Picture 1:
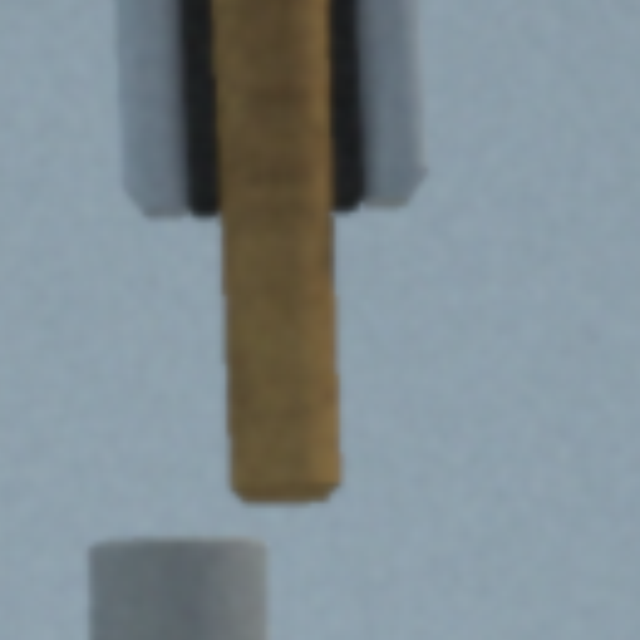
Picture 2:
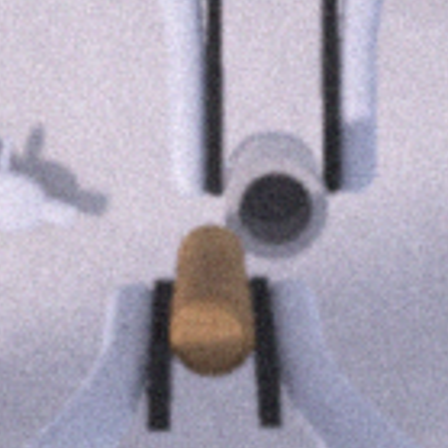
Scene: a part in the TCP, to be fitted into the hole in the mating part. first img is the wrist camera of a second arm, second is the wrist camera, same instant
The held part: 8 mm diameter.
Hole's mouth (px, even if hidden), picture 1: (177, 542)
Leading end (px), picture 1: (286, 502)
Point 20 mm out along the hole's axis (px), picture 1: (173, 250)
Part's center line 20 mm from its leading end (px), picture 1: (276, 216)
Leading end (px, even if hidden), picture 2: (210, 255)
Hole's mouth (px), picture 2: (275, 209)
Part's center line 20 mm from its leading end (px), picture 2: (211, 290)
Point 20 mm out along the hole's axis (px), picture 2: (279, 242)
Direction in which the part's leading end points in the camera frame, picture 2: [0.03, -0.29, 0.96]
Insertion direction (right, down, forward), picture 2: [0.05, -0.32, 0.95]
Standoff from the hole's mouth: 3.1 mm
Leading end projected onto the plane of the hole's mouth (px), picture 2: (211, 250)
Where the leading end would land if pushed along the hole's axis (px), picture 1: (286, 545)

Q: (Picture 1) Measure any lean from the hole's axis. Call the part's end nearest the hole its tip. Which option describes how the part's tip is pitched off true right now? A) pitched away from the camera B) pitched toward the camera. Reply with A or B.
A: A

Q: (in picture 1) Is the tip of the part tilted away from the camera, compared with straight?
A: Yes

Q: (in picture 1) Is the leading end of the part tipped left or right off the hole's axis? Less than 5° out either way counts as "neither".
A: neither

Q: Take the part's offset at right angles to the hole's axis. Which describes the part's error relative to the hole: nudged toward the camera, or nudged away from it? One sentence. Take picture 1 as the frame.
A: It's nudged away from the camera.

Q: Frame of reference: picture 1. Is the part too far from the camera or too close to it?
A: Too far from the camera, by 5.1 mm.

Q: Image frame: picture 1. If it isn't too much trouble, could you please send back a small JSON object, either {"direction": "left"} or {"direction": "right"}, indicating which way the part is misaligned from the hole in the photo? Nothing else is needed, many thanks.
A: {"direction": "right"}

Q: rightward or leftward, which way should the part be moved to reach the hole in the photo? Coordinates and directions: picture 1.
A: leftward
